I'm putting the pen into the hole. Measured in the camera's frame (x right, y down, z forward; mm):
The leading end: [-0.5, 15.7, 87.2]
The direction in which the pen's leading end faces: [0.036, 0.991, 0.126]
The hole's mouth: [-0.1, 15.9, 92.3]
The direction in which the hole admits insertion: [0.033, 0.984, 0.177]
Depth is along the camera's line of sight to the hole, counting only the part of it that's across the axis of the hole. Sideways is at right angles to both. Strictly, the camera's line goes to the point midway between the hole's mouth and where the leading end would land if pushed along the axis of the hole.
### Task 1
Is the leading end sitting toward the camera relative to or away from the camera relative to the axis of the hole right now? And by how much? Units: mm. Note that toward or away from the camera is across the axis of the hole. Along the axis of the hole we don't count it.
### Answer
5.0 mm toward
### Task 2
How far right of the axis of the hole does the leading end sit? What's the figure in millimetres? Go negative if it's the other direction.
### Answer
-0.4
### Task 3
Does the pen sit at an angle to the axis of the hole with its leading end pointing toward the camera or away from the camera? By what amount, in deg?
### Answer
3° toward
